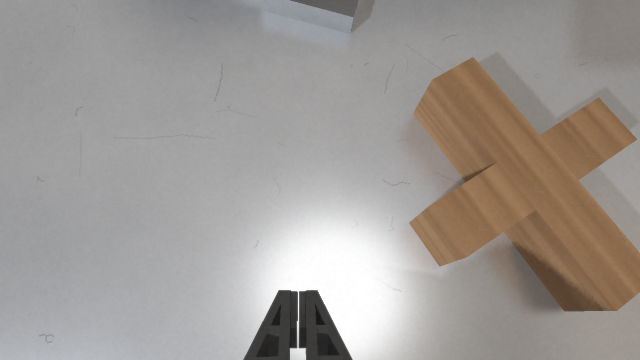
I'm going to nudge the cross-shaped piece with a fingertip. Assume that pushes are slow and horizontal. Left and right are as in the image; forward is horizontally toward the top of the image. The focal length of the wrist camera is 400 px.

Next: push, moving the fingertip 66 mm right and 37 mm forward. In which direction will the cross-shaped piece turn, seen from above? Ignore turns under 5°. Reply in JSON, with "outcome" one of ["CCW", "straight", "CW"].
{"outcome": "straight"}
